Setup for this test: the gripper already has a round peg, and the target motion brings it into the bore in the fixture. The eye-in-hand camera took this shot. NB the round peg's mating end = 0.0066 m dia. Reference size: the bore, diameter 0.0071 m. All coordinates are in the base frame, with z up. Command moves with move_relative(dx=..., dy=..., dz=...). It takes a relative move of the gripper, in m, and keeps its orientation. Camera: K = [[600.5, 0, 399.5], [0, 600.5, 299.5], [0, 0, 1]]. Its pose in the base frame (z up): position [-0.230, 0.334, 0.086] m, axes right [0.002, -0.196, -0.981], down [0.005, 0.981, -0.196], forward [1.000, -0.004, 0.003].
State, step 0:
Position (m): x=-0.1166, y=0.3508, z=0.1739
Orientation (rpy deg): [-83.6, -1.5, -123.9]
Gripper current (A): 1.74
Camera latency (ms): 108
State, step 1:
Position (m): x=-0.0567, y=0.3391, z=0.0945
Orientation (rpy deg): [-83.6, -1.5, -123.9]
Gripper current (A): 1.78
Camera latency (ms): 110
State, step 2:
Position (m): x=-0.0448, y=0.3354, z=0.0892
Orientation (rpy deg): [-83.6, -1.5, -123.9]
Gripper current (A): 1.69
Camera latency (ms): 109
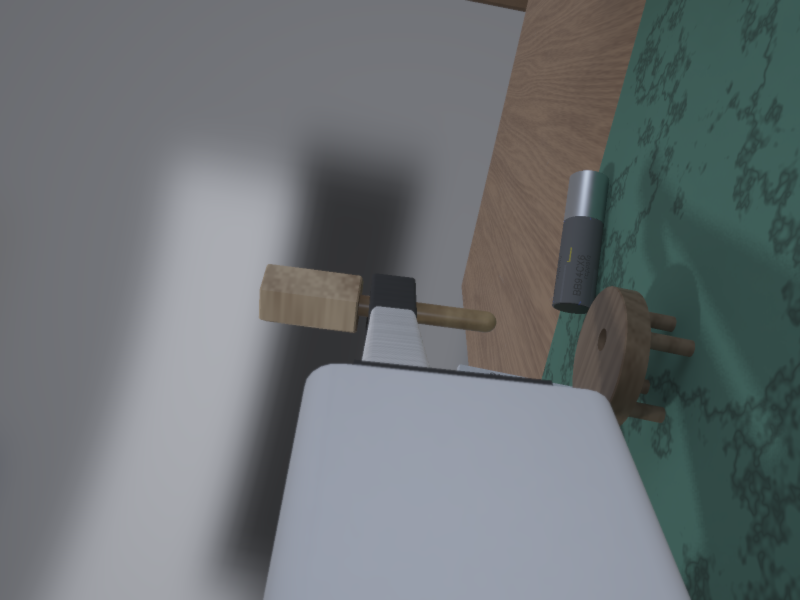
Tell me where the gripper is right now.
x=-0.0448, y=0.3354, z=0.0892

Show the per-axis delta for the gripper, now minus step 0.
x=0.0718, y=-0.0154, z=-0.0847

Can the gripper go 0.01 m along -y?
move_relative(dx=0.0000, dy=-0.0100, dz=0.0000)
